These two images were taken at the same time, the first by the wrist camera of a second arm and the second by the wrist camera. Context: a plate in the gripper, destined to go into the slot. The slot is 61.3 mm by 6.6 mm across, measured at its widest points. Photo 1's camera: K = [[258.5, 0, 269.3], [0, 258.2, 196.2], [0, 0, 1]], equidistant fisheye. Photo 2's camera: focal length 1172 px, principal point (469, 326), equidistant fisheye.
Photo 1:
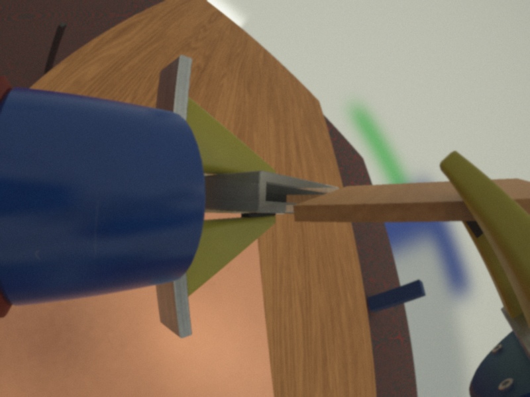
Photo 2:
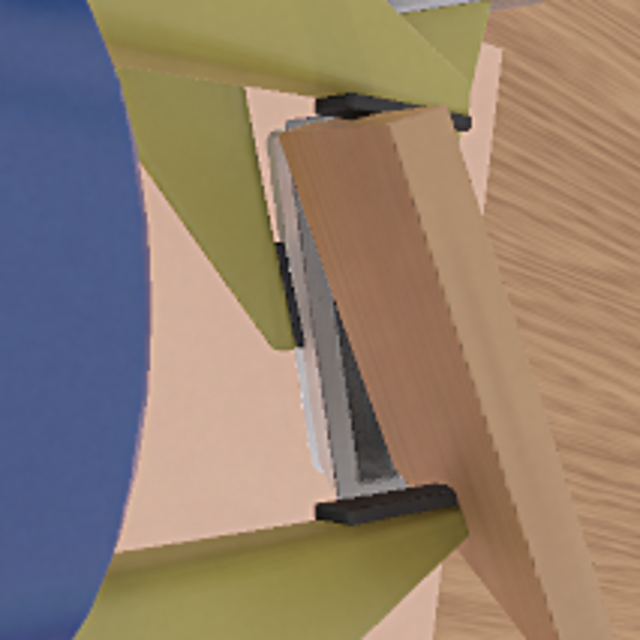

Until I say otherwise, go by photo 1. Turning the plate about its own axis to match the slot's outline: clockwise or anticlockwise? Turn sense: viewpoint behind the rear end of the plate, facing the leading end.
clockwise

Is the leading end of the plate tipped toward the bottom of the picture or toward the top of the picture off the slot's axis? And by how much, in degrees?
2 deg down

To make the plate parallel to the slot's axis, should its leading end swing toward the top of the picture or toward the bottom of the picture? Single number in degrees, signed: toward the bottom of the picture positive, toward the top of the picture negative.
-2

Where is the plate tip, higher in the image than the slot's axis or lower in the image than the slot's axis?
lower

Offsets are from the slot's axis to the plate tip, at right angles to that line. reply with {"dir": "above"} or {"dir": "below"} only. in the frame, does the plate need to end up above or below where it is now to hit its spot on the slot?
{"dir": "above"}

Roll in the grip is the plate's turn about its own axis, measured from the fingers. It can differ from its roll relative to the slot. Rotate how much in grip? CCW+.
-20°

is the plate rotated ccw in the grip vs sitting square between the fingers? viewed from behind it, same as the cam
yes

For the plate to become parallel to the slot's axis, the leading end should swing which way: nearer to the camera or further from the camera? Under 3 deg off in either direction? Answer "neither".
further

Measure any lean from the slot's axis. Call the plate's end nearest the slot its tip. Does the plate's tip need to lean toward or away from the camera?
It needs to lean away from the camera.

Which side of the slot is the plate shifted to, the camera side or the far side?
The camera side, 3.2 mm.

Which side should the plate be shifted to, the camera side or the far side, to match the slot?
The far side, 3.2 mm.

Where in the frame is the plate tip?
(326, 199)

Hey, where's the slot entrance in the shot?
(308, 197)

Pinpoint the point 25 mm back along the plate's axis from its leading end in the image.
(383, 198)

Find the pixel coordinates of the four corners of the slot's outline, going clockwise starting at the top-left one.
(267, 183), (336, 194), (335, 206), (266, 201)

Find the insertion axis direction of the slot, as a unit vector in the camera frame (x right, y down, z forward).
[-0.77, 0.00, 0.63]

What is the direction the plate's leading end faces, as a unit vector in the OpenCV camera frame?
[-0.82, 0.03, 0.57]

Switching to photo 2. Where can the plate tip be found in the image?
(351, 299)

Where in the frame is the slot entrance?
(354, 311)

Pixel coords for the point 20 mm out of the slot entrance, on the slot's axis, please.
(369, 320)

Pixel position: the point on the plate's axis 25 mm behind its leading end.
(380, 321)

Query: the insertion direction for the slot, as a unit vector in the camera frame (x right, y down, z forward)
[-0.21, -0.09, 0.97]

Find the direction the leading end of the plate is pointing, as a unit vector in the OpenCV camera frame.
[-0.26, -0.15, 0.95]

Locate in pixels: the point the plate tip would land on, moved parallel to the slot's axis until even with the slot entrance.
(344, 295)

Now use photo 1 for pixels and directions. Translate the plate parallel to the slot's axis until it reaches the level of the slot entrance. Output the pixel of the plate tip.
(305, 199)

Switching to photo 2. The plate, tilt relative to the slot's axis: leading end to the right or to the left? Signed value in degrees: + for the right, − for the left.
-3
